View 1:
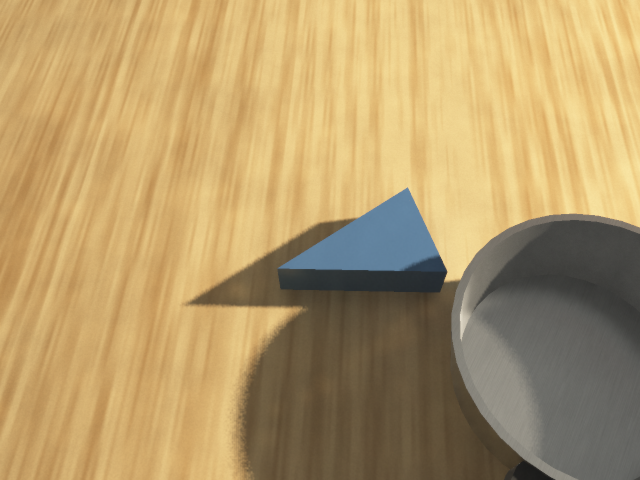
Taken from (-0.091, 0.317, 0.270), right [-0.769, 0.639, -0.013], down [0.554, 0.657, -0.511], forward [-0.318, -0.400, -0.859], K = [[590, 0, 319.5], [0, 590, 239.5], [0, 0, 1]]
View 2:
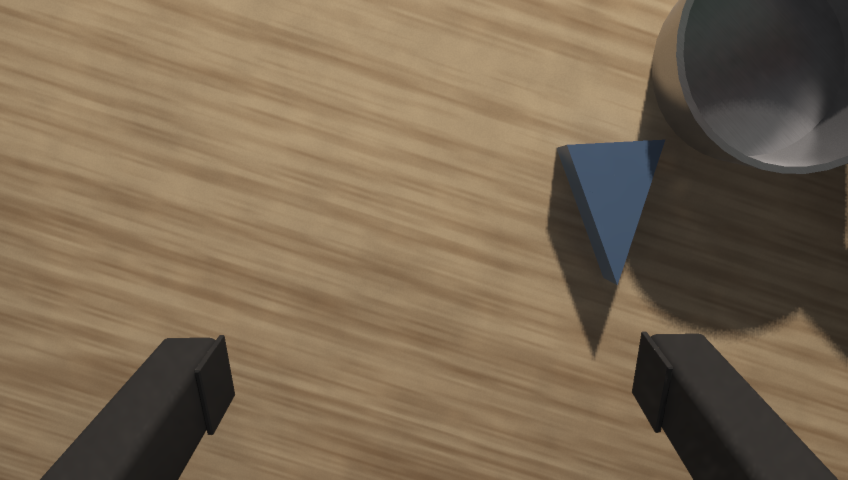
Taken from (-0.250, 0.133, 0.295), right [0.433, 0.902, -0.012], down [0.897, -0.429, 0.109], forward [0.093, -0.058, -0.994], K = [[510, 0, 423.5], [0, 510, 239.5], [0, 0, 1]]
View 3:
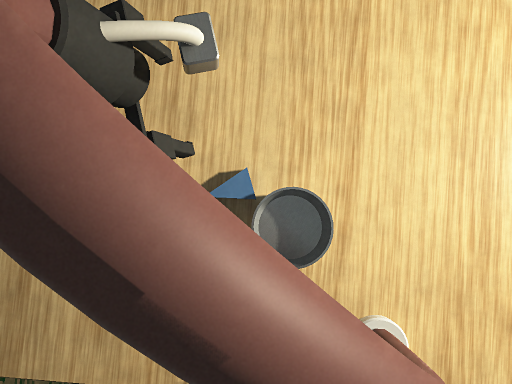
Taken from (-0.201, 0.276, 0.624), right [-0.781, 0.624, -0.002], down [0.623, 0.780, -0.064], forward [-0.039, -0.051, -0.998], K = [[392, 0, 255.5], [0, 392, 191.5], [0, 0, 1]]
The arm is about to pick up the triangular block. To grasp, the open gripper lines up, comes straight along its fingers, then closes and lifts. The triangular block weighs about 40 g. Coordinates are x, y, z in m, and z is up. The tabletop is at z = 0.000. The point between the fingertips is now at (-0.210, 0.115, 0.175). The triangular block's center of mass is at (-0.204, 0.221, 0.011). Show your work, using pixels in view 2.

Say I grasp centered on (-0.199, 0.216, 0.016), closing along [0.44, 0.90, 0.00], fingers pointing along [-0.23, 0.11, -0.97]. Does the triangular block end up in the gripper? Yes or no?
Open fingertips: (516, 202) and (699, 203)
Their height above the table: 0.016 m
Way in: clear.
The fingers overlap it by 0.010 m from their tips.
Width at the pads: 0.034 m
Once gripped, the pads press on it about 20° from head-on.
Weight: about 40 g
Center of mass: (609, 190)
The pads can hold that.
Answer: Yes
